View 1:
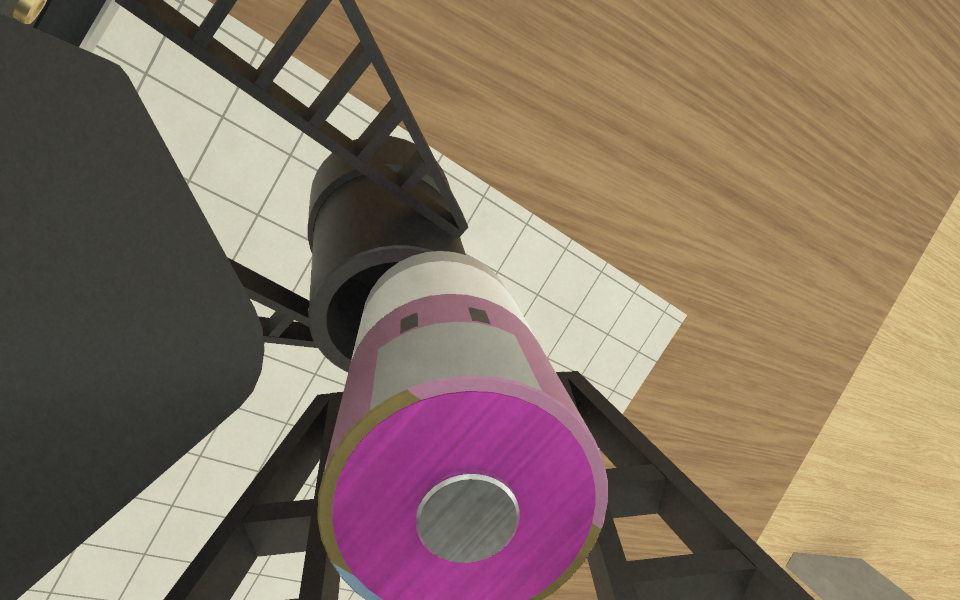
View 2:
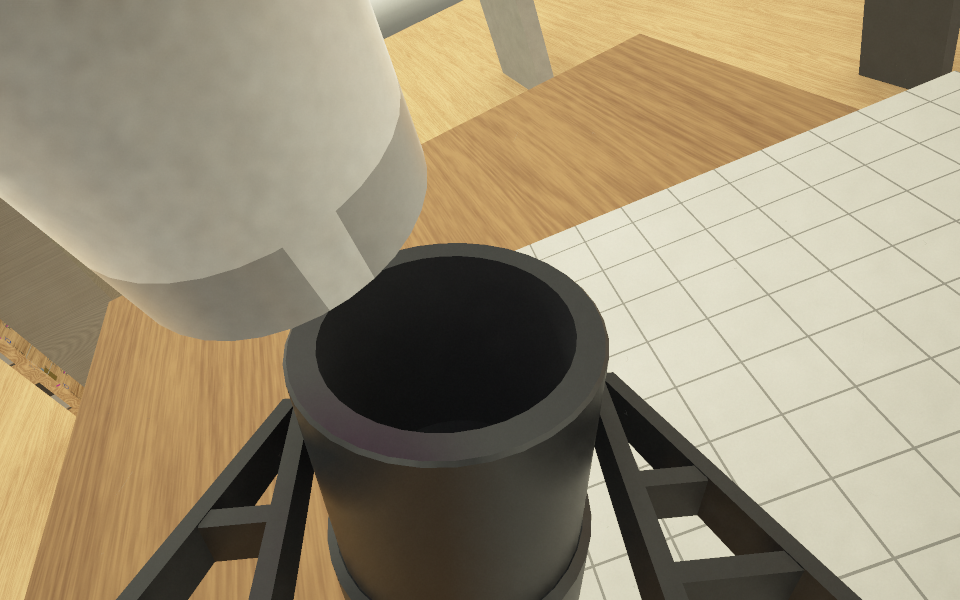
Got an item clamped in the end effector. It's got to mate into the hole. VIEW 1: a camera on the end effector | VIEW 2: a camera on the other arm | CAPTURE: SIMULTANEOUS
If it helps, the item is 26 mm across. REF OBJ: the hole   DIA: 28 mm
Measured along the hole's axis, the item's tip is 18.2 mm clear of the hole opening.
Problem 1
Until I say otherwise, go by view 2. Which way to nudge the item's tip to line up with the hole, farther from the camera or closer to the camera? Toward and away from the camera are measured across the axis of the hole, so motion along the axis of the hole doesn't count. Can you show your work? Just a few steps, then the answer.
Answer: View 2: tip at (277, 206), hole at (446, 329)
View 1: tip at (439, 325), hole at (397, 320)
Let g be the gap along the axis, d the offset away from view 2's camera, and s the offset to the right in view 2
s ≈ -13.7 mm
In view 2 it looks 11.3 mm out along the axis: 0.75 g + 0.66 d + 0.09 s = 11.3
In view 1 it looks 7.0 mm across the axis (right is positive): 0.8 d - 0.6 s = 7.0
Solving: g = 18.1 mm, d = -1.5 mm
=> Farther

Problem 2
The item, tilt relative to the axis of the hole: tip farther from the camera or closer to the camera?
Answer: Farther

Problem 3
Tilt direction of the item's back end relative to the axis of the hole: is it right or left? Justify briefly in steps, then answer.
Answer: Tip at (277, 206)
10 mm back along its center line: (210, 110)
If it were straight, that would be at (245, 86)
The difference has a component of 34.5 px left
At about 14.76 px/mm, that's 34.5 / 14.76 = 2.3 mm
Its back end leans asin(2.3 / 10) = 13° that way, so its tip points right
=> Left

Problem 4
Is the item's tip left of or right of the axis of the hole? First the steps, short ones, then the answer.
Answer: Tip at (277, 206), hole at (446, 329)
Gap along the axis ≈ 18.2 mm
Pushed straight in, it lands at (319, 361)
Its miss has a component of 131.1 px left
Scale that way ≈ 9.6 px/mm
Offset = 131.1 / 9.6 = 13.7 mm
=> Left
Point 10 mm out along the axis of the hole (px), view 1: (401, 352)
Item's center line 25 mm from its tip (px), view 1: (449, 389)
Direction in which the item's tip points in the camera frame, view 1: [-0.11, -0.29, 0.95]
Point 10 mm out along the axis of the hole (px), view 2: (441, 253)
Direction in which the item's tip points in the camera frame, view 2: [0.19, 0.54, 0.82]
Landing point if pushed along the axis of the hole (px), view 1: (427, 267)

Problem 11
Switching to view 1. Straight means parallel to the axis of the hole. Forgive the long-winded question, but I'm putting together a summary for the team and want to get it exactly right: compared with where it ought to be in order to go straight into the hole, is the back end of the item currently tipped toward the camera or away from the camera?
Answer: Toward

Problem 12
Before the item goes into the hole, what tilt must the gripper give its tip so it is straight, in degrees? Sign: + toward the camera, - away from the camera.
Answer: +20°
